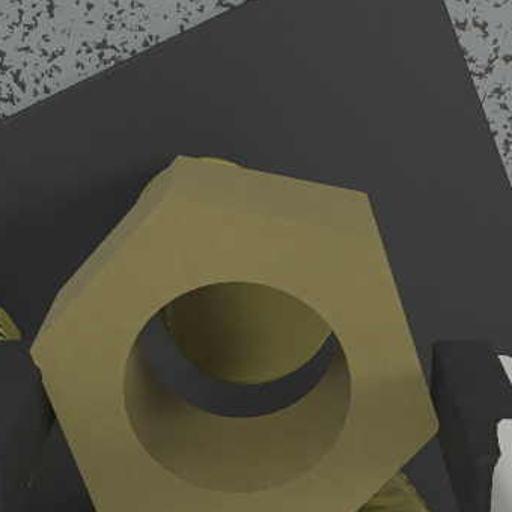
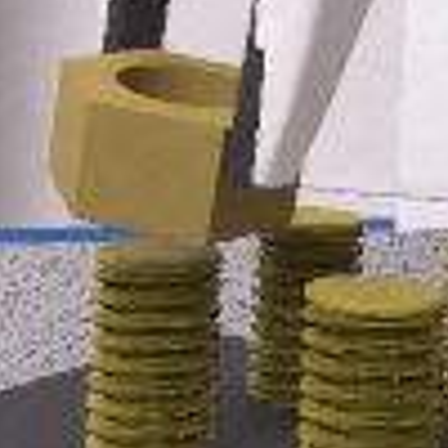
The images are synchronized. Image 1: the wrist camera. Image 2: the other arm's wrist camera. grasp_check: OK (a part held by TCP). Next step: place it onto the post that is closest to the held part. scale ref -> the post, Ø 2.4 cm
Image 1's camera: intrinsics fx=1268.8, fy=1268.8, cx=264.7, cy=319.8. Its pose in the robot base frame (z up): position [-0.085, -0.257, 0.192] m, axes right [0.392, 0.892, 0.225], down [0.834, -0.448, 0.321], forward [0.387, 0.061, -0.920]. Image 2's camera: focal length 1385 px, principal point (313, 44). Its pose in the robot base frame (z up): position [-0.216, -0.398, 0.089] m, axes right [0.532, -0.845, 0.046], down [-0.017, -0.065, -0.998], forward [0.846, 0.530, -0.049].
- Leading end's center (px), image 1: (240, 326)
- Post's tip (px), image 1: (254, 303)
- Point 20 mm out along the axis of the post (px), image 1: (292, 357)
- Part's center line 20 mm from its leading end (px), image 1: (237, 388)
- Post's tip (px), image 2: (159, 249)
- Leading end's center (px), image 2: (168, 196)
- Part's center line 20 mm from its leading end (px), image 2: (185, 87)
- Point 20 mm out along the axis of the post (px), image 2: (163, 137)
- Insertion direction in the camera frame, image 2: [-0.05, 1.00, 0.05]
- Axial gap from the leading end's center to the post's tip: 10.1 mm
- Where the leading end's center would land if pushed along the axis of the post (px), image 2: (166, 254)
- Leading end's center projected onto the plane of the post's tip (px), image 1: (224, 300)
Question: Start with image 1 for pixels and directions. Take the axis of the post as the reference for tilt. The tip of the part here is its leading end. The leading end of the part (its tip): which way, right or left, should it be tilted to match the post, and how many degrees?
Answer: Left, 13.0°
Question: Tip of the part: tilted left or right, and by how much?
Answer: Right by 13.0°
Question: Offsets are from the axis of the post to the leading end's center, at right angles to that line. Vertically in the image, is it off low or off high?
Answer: High
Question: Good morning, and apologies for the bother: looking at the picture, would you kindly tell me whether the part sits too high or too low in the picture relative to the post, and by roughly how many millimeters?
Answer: Too high, by 0.7 mm
